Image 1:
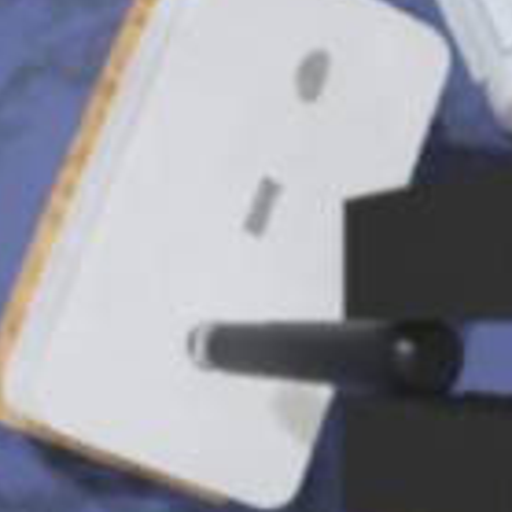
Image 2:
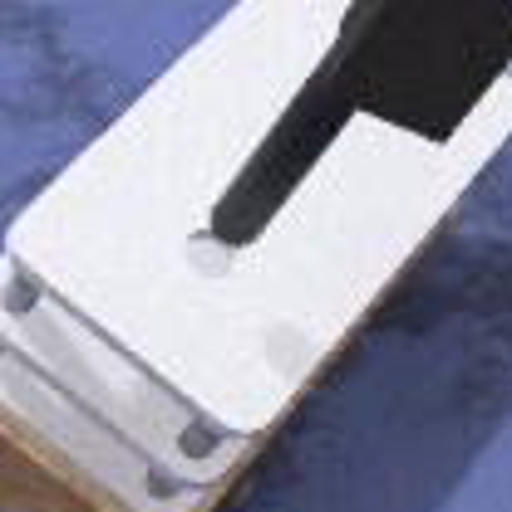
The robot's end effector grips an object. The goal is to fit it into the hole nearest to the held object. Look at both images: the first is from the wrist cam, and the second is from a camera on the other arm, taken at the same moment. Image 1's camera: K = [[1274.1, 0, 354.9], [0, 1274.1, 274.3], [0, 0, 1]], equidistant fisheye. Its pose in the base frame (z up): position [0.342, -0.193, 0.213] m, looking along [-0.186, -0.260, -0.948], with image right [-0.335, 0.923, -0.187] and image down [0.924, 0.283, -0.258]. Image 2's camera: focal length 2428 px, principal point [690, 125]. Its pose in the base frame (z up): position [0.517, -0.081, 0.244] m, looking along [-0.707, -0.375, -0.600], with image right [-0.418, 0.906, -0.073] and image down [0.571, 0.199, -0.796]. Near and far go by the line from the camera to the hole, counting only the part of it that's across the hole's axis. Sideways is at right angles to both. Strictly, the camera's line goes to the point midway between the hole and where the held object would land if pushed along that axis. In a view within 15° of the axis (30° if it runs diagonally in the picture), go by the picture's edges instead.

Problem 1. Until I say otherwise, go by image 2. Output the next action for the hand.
It's lined up and straight, so push it straight in.
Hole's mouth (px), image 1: [211, 346]
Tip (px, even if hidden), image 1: [228, 347]
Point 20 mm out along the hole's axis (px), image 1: [258, 349]
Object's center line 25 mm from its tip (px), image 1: [294, 351]
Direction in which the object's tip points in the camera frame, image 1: [-0.42, 0.03, 0.91]
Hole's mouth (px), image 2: [211, 253]
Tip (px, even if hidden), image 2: [232, 226]
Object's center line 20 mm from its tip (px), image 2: [289, 150]
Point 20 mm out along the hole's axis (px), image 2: [267, 180]
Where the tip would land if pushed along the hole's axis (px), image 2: [211, 254]
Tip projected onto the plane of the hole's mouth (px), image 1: [211, 346]
